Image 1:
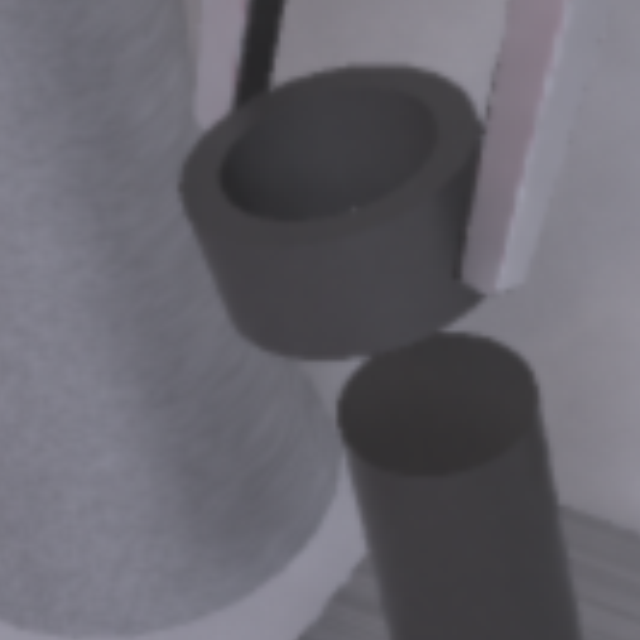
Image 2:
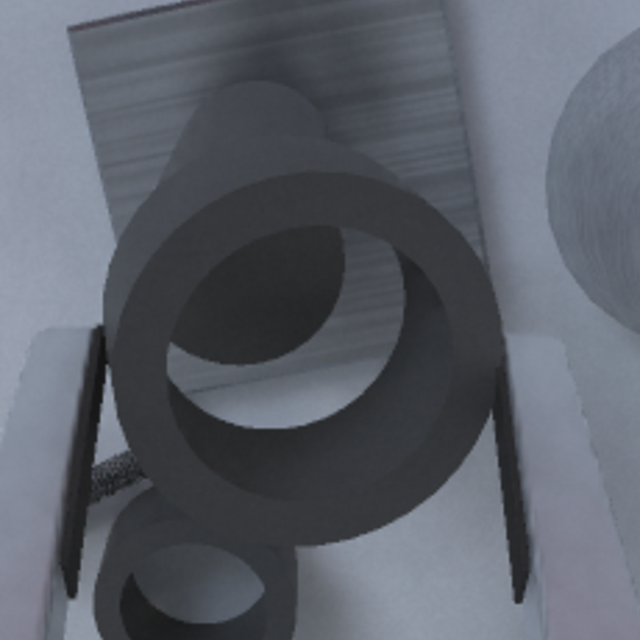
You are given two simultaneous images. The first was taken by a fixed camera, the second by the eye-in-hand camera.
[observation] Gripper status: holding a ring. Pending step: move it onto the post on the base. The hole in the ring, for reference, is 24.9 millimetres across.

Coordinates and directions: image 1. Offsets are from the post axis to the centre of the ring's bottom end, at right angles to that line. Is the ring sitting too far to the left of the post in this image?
Yes
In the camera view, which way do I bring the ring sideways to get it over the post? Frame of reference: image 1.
To the right
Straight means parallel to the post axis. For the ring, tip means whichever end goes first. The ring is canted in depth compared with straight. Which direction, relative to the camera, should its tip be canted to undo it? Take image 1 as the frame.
Away from the camera
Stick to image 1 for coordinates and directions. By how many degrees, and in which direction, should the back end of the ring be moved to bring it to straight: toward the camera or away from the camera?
9°, toward the camera
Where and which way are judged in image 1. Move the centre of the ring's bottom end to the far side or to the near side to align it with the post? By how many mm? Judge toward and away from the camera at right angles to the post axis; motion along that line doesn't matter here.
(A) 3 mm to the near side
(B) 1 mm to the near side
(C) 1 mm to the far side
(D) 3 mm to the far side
A
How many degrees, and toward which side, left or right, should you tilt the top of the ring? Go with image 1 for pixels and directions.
6 degrees, right
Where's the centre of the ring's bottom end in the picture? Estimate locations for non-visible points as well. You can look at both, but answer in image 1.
(371, 267)
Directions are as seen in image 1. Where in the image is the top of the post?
(437, 403)
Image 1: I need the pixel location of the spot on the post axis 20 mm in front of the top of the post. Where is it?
(413, 285)
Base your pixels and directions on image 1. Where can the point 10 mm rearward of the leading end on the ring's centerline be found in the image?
(346, 199)
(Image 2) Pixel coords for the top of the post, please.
(237, 264)
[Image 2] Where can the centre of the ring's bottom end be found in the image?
(279, 309)
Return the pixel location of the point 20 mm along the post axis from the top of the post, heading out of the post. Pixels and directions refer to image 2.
(227, 319)
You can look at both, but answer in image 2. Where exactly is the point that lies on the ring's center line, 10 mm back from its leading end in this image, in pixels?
(298, 342)
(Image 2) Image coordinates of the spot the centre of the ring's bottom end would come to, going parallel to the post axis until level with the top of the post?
(282, 252)
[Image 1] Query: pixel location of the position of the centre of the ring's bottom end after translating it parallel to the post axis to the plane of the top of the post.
(398, 391)
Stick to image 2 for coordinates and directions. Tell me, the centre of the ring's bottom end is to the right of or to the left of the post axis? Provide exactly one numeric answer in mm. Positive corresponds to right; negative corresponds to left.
5
